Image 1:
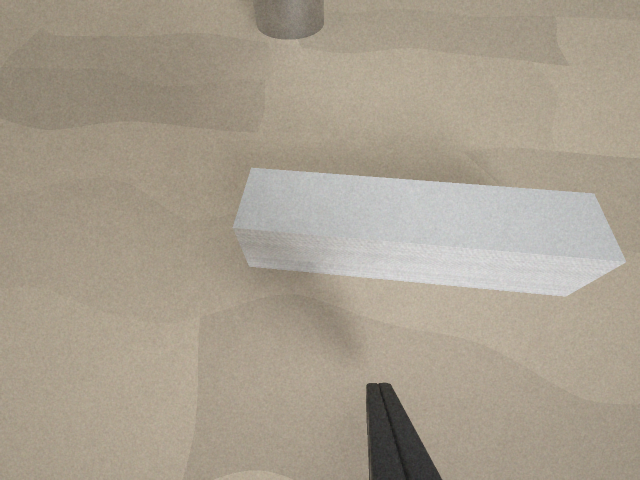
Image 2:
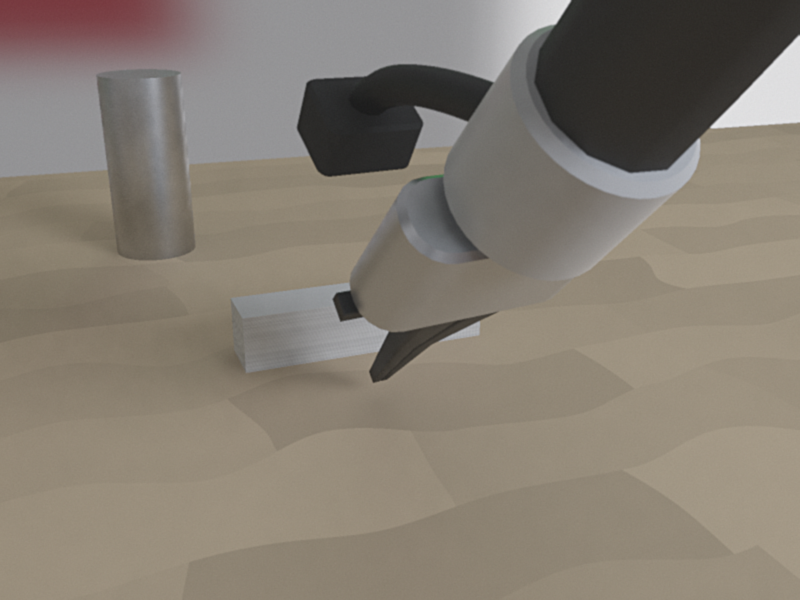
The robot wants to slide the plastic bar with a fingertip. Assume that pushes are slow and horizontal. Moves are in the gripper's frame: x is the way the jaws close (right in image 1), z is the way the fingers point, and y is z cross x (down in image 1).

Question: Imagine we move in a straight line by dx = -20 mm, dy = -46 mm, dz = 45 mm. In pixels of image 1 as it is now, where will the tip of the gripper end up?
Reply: (313, 220)

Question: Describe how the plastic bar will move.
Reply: It slides, and turns clockwise by about 20° (seen from above).

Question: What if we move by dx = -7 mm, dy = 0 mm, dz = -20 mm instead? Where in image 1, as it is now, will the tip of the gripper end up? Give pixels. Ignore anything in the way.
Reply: (364, 446)

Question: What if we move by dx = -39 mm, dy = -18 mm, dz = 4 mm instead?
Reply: (249, 330)
